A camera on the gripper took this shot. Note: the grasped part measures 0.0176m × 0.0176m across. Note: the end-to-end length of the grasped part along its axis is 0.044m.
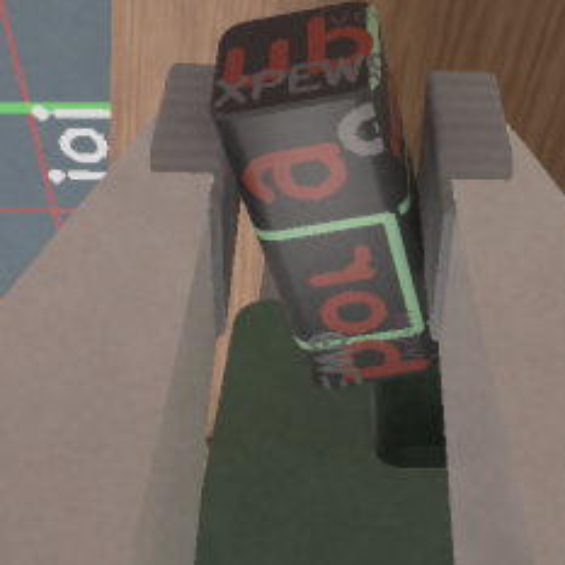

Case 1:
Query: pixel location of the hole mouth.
(444, 404)
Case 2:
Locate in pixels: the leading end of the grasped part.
(377, 328)
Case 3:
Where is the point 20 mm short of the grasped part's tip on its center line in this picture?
(343, 217)
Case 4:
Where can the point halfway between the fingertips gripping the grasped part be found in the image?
(331, 130)
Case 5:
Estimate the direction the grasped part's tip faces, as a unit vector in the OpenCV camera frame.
[0.19, 0.75, 0.63]
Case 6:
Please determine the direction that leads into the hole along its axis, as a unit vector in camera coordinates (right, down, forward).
[0.04, 0.79, 0.61]
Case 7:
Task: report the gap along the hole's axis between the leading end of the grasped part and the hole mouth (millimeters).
20.6
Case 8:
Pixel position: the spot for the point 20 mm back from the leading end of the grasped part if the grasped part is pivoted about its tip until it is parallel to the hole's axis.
(370, 211)
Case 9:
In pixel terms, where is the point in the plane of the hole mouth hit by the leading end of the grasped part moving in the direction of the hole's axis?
(383, 429)
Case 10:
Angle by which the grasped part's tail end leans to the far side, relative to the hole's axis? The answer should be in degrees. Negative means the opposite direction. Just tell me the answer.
-2
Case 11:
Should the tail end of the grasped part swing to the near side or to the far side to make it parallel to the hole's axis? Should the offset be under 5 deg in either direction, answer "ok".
ok
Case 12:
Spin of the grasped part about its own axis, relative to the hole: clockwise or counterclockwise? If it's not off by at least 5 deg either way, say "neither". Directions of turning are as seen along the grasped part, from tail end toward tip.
neither
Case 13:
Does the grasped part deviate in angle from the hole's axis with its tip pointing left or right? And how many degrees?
9 deg right
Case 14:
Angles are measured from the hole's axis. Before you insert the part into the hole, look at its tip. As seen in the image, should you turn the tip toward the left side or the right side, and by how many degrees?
The left side, 9 degrees
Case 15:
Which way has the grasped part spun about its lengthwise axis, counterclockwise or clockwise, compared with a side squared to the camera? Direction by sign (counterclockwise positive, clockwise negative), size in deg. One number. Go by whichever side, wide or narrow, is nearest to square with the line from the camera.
-11
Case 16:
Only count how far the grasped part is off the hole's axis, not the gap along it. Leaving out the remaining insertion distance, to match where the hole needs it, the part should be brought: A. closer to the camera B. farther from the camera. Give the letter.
B
